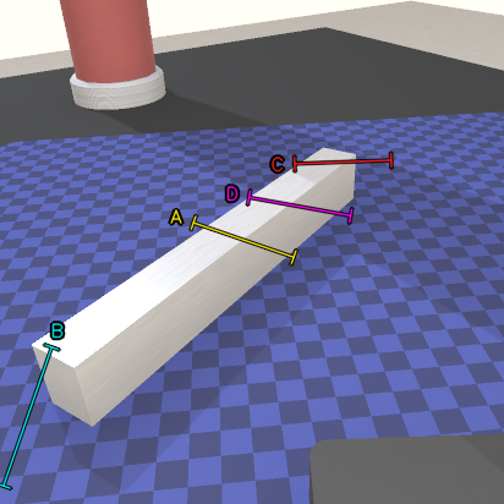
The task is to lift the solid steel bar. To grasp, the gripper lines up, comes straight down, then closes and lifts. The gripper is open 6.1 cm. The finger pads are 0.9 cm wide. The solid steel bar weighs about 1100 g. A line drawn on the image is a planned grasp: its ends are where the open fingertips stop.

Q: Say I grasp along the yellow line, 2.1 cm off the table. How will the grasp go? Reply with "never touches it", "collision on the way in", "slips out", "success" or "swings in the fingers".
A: success
